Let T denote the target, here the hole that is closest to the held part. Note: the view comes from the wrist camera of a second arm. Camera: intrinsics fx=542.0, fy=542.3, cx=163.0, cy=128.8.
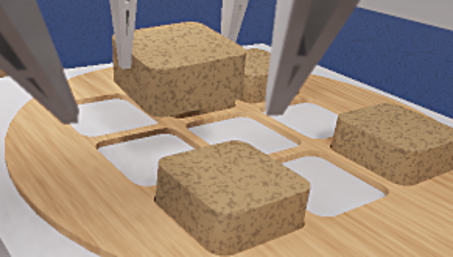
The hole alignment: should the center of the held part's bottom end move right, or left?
Left

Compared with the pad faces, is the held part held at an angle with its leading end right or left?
Right

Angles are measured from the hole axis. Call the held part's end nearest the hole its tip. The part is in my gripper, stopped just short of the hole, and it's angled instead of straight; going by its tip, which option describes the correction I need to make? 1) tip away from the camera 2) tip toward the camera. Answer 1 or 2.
2

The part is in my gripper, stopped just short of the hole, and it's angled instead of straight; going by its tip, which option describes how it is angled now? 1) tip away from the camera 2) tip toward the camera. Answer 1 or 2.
1

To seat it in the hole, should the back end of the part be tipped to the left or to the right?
right

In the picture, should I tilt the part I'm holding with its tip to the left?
Yes

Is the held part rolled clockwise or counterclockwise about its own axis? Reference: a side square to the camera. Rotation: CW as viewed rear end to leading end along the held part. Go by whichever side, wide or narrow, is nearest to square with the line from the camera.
Counterclockwise

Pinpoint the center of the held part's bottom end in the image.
[176, 87]

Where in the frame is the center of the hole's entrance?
[157, 153]

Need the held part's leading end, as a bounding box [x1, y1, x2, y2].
[109, 60, 247, 120]

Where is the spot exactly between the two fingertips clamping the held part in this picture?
[177, 62]

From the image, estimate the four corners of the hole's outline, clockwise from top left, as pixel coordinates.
[90, 143], [171, 126], [227, 165], [140, 189]

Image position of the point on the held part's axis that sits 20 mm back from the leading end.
[177, 49]

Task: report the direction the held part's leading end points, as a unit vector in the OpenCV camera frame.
[-0.02, 0.87, 0.49]

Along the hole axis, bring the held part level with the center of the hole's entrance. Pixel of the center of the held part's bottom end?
[170, 154]
